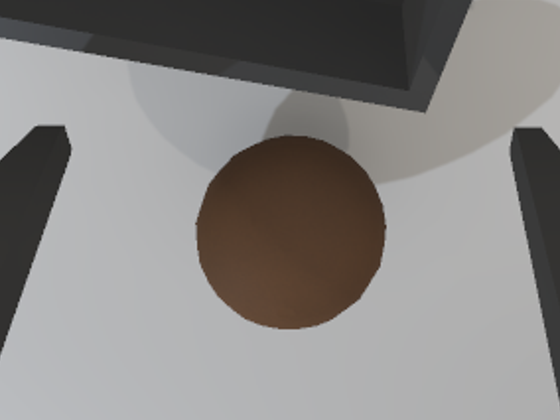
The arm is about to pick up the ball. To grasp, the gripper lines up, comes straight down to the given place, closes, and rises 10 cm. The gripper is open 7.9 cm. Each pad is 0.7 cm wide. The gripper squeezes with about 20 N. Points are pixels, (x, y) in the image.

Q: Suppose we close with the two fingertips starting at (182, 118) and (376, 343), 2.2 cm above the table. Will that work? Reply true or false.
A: true
